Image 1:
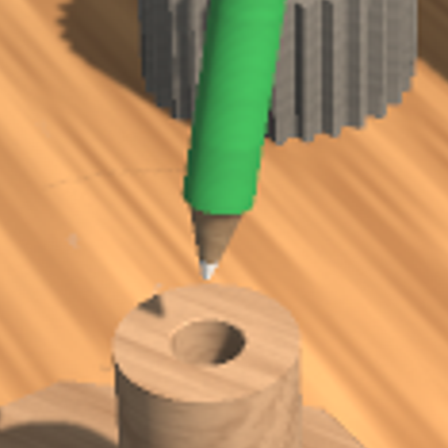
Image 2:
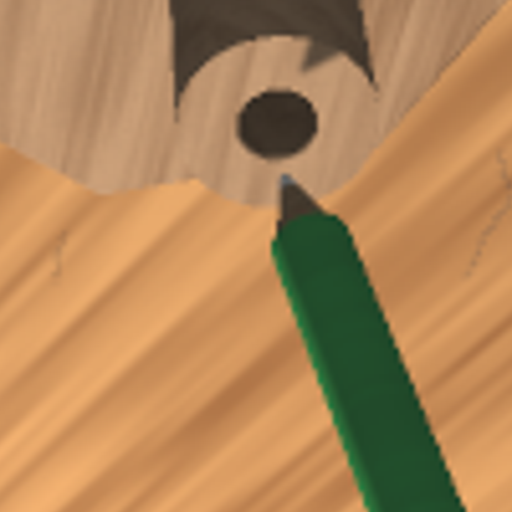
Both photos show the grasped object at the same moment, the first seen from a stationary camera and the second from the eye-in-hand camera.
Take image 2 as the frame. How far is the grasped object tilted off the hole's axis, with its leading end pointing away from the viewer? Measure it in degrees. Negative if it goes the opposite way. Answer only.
-6.7
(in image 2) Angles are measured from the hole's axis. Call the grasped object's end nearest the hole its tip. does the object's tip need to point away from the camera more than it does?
yes
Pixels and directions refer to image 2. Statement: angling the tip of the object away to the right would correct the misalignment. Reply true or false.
true
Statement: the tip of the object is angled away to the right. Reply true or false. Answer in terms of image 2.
false
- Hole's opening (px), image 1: (207, 341)
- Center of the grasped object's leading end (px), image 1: (206, 278)
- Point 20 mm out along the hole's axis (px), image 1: (201, 183)
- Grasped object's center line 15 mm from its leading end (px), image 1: (225, 147)
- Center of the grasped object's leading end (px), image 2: (283, 176)
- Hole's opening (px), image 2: (277, 125)
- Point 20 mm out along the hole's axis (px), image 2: (291, 254)
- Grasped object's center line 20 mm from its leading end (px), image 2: (343, 326)
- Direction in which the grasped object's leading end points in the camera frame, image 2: [-0.23, -0.72, 0.66]
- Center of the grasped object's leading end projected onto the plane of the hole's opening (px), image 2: (278, 126)
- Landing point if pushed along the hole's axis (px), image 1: (208, 341)
